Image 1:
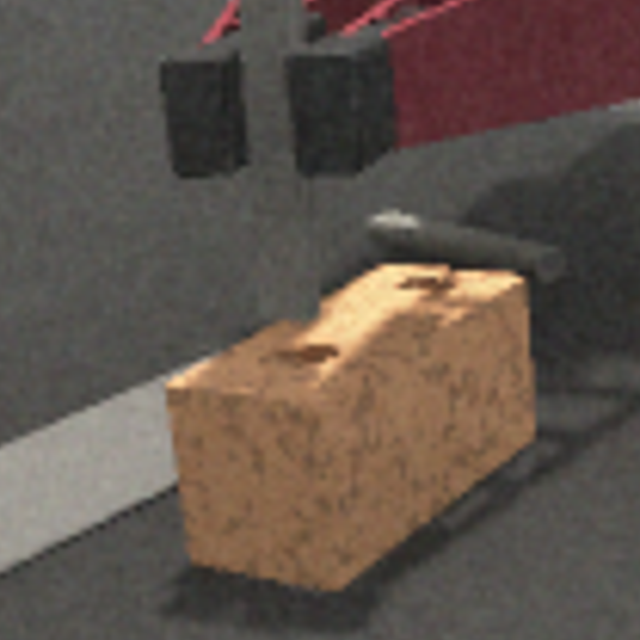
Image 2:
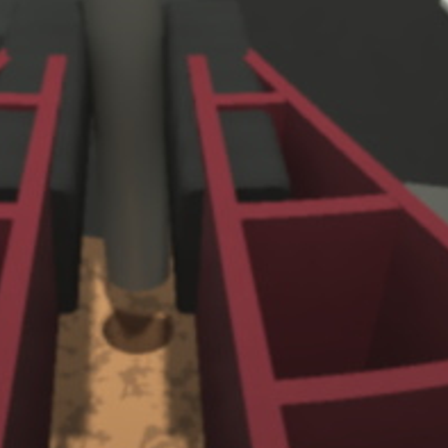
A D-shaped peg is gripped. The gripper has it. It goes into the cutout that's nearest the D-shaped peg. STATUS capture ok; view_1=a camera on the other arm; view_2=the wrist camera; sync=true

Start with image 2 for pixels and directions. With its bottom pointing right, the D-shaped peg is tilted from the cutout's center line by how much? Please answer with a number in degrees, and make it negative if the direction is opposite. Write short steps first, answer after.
Bottom at (138, 270)
30 mm back along its center line: (128, 101)
If it were straight, that would be at (140, 103)
The difference has a component of 12.5 px left
At about 7.75 px/mm, that's 12.5 / 7.75 = 1.6 mm
Its top leans asin(1.6 / 30) = 3° that way, so its bottom points right
=> 3
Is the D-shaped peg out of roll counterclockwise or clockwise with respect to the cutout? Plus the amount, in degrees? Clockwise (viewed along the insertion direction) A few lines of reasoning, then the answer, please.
Across its bottom, its midline runs from (106, 271) to (171, 268)
Matched to the cutout, that would run from (107, 267) to (170, 273)
So it's rolled about 12° counterclockwise
=> 12° counterclockwise
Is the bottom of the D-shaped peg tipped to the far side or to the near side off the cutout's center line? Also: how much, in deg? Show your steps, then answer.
Bottom at (138, 270)
30 mm back along its center line: (128, 101)
If it were straight, that would be at (140, 103)
The difference has a component of 1.9 px to the far side
At about 4.04 px/mm, that's 1.9 / 4.04 = 0.5 mm
Its top leans asin(0.5 / 30) = 1° that way, so its bottom points to the near side
=> 1° to the near side
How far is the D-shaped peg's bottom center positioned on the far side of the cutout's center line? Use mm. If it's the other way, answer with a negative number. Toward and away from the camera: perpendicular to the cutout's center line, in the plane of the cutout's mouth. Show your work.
Image 2: bottom at (138, 270), cutout at (137, 327)
Image 1: bottom at (291, 315), cutout at (309, 352)
Let g be the gap along the axis, d the offset away from image 2's camera, and s the offset to the right in image 2
s ≈ 0.1 mm
In image 2 it looks 8.7 mm out along the axis: 0.68 g + 0.73 d = 8.7
In image 1 it looks 6.0 mm out along the axis: 0.95 g - 0.29 d + 0.14 s = 6.0
Solving: g = 7.7 mm, d = 4.7 mm
=> 4.7
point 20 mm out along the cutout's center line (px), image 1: (295, 229)
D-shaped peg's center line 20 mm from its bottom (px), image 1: (282, 189)
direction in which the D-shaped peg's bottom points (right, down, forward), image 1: [0.03, 0.86, 0.51]
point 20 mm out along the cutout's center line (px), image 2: (138, 229)
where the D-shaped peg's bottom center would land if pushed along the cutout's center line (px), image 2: (138, 305)
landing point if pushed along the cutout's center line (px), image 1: (296, 362)
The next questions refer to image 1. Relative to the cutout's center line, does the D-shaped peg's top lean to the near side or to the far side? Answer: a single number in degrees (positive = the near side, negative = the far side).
2
